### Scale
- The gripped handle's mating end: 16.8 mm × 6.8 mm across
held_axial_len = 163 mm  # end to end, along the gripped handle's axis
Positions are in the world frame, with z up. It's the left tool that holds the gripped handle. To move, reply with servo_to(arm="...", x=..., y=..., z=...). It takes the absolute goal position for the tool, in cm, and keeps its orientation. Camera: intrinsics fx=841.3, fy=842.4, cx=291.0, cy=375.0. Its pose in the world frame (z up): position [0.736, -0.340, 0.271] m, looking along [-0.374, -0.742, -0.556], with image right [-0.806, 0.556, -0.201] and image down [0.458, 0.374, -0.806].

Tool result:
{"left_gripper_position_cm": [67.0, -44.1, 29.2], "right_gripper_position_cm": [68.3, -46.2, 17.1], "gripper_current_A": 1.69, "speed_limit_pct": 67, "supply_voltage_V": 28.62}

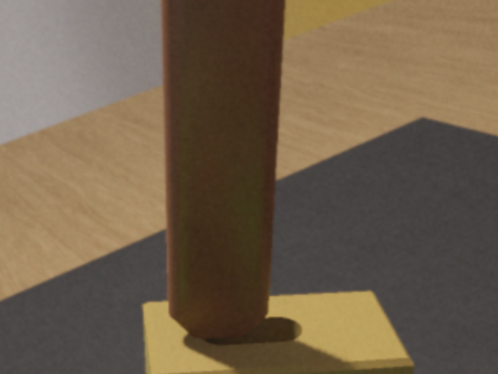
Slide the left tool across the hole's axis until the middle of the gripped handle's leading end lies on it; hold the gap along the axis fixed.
servo_to(arm="left", x=66.5, y=-43.9, z=29.1)
